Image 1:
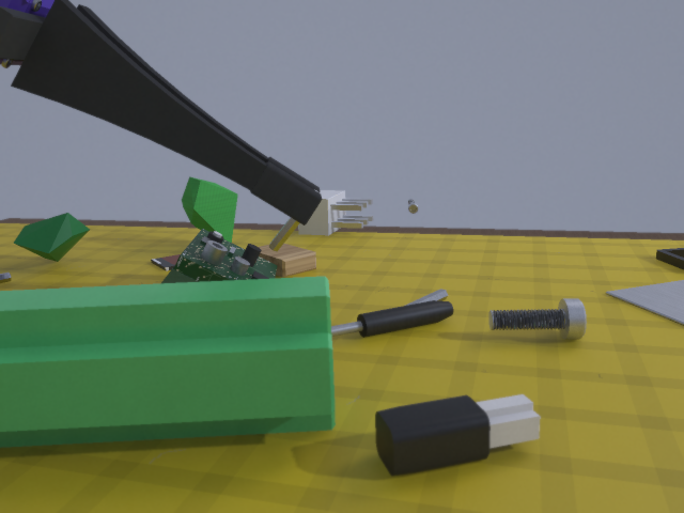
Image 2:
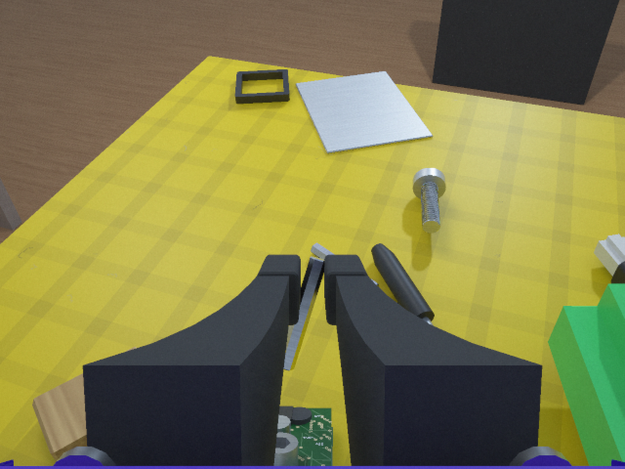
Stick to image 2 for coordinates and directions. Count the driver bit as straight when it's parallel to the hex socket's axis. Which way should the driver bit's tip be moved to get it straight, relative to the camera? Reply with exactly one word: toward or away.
away

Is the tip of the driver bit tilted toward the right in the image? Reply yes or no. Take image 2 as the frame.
no

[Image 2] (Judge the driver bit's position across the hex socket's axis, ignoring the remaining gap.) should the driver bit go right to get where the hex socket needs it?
no

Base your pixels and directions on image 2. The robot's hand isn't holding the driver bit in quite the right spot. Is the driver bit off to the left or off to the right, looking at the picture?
It's off to the right.

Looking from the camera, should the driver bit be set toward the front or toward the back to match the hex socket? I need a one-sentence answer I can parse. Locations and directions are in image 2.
It should be set toward the front.
